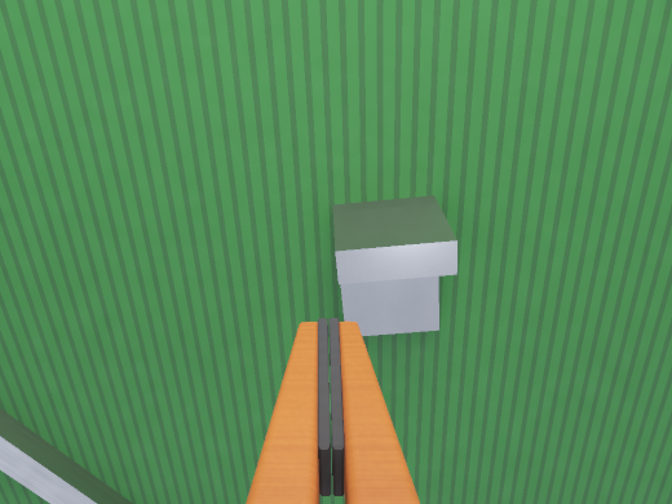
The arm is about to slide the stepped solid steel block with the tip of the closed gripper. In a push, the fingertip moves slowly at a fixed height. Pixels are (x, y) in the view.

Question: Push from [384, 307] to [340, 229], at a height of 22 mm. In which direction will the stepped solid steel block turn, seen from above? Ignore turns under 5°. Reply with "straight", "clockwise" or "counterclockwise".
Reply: clockwise
